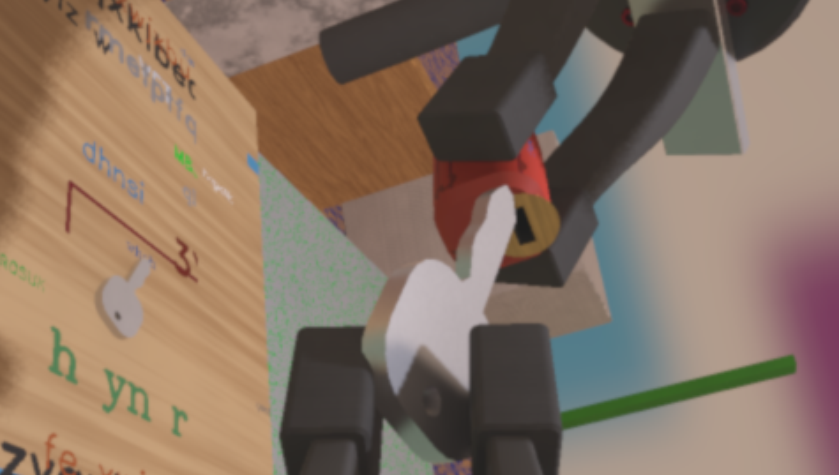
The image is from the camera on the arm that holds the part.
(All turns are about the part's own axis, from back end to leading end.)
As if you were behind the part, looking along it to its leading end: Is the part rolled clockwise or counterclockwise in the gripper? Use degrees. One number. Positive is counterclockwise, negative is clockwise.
30
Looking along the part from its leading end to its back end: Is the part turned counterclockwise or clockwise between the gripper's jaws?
clockwise
